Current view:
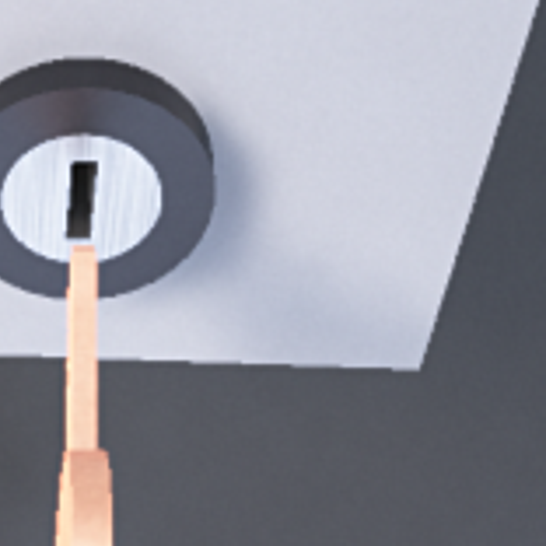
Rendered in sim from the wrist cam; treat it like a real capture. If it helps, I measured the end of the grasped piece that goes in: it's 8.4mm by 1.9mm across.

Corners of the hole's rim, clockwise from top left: (71, 160), (98, 161), (91, 239), (64, 238)
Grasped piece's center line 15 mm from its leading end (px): (80, 401)
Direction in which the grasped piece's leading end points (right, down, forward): [0.03, -0.90, 0.43]
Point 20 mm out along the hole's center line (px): (84, 357)
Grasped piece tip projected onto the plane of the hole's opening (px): (80, 194)
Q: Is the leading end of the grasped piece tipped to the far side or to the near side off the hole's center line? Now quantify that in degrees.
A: 12° to the near side
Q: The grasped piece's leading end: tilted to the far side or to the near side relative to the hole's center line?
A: Near side
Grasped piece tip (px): (81, 254)
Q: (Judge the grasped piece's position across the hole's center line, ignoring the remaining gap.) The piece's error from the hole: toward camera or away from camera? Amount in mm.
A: Toward camera, 0.8 mm.
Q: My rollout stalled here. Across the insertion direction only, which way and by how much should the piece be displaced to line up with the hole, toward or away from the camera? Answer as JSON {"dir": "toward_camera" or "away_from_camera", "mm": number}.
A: {"dir": "away_from_camera", "mm": 0.8}
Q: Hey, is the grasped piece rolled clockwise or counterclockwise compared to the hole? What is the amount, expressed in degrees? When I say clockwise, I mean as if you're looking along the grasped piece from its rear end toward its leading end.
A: 0°
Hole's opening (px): (81, 200)
